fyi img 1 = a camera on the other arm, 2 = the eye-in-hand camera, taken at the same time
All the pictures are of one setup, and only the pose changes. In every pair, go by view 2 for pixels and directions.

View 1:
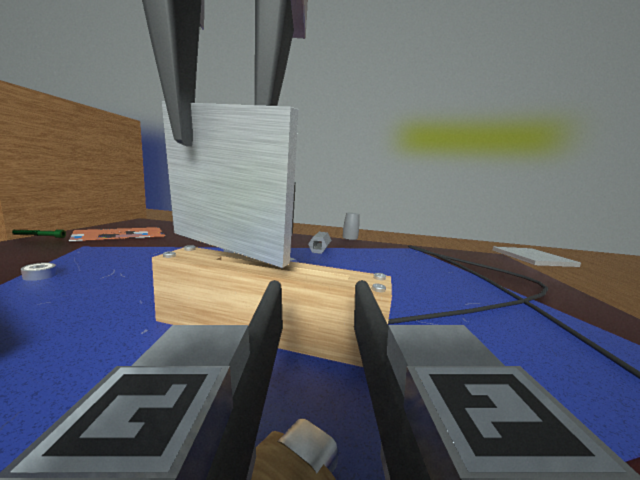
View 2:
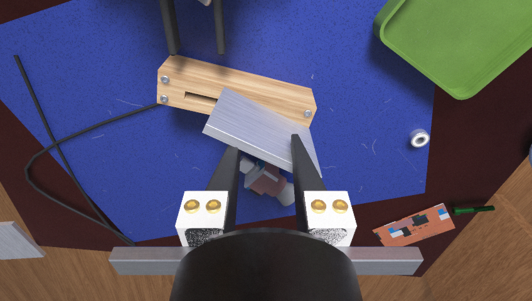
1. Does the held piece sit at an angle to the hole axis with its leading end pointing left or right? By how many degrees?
2° right
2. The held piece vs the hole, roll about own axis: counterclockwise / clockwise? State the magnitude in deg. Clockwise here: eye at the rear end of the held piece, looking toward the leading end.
13° clockwise
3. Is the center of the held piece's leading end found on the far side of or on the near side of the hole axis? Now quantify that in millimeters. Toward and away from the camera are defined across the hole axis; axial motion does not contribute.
3.8 mm to the near side
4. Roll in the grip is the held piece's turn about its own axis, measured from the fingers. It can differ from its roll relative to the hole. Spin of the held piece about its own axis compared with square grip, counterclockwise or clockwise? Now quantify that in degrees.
27° clockwise
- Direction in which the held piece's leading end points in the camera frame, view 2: [0.02, -0.49, 0.87]
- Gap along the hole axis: 8.5 mm

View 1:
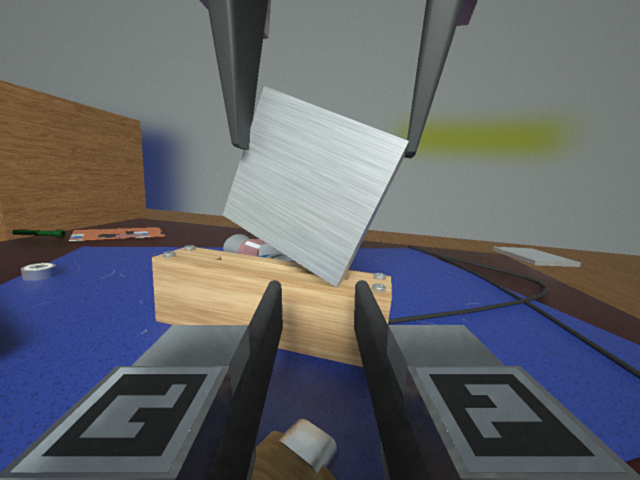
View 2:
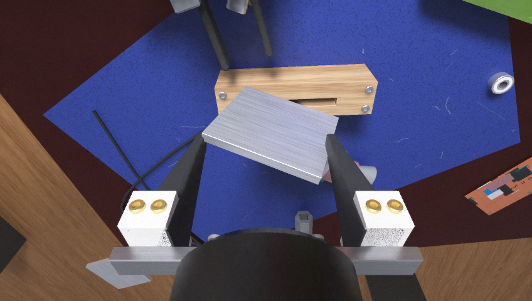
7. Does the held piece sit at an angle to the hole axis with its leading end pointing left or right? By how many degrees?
19° right
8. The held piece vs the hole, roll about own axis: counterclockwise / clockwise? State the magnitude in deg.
13° clockwise
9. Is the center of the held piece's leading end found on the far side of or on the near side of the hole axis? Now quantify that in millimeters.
5.4 mm to the near side
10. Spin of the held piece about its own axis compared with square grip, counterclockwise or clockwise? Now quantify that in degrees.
10° clockwise
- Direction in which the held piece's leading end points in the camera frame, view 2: [0.33, -0.58, 0.74]
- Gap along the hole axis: 11.5 mm

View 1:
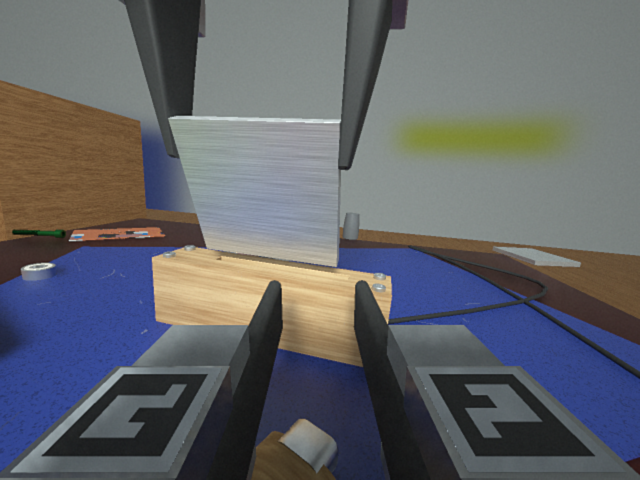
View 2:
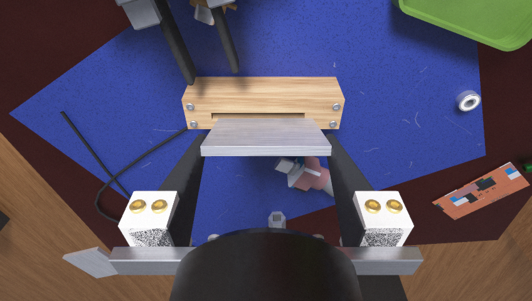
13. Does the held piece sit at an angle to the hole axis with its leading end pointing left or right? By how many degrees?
0°
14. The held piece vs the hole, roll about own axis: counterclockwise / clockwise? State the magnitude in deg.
0°
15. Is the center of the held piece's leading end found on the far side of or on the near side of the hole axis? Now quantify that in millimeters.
0.7 mm to the far side
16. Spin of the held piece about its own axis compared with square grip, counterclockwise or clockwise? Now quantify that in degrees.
0°
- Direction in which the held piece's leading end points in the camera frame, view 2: [-0.01, -0.34, 0.94]
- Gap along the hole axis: 5.8 mm

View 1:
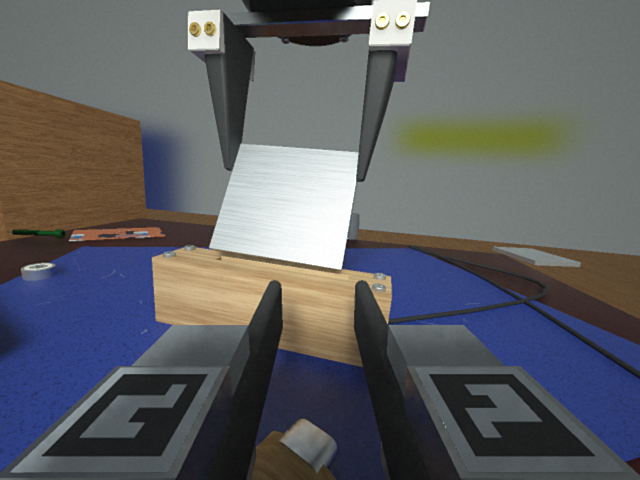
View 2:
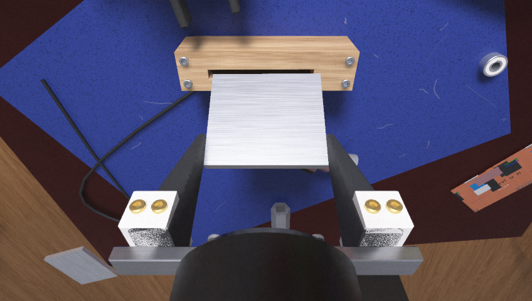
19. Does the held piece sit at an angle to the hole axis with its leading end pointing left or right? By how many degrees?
0°
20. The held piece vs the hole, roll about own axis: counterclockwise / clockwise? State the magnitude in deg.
1° counterclockwise
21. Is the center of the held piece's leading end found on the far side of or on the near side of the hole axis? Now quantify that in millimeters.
0.2 mm to the near side
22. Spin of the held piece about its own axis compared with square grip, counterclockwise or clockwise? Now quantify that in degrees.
1° counterclockwise
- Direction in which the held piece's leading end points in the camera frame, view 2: [0.01, -0.91, 0.41]
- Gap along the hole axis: 3.6 mm

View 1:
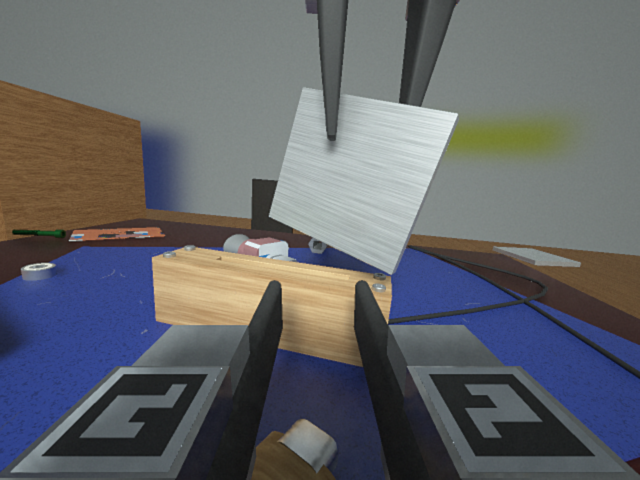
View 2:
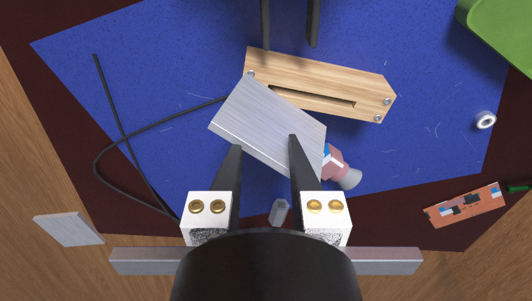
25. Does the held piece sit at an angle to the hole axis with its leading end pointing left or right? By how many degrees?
12° right
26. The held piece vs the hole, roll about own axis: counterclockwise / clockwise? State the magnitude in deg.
18° clockwise
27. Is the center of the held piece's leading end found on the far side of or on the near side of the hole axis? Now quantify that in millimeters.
9.3 mm to the near side
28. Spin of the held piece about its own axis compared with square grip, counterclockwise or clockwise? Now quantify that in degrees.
31° clockwise
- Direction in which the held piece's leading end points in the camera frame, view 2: [0.22, -0.61, 0.76]
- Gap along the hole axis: 16.0 mm

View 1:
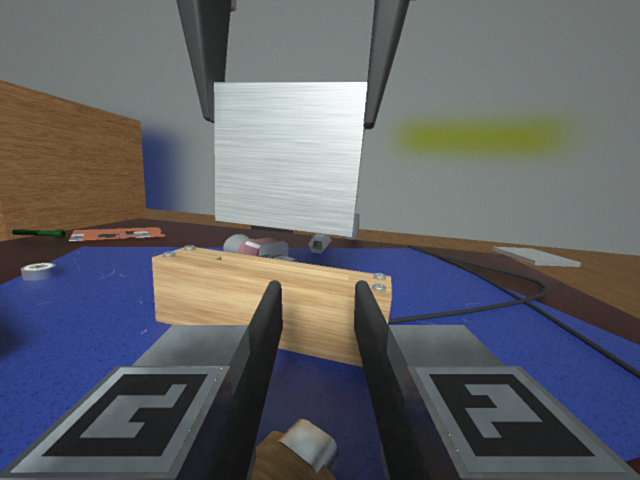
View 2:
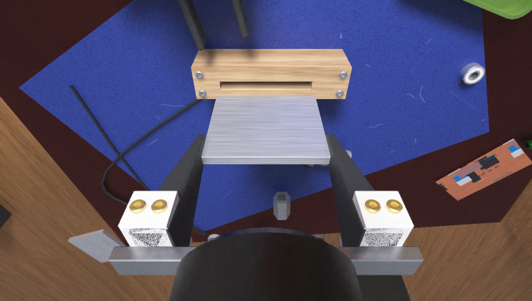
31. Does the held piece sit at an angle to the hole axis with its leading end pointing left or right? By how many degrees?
0°
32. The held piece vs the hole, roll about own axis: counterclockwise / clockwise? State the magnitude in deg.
0°
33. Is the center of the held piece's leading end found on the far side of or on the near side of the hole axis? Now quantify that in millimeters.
0.0 mm
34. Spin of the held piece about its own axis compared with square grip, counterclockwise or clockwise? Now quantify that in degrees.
0°
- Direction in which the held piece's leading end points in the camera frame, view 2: [0.00, -0.66, 0.75]
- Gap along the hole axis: 20.2 mm
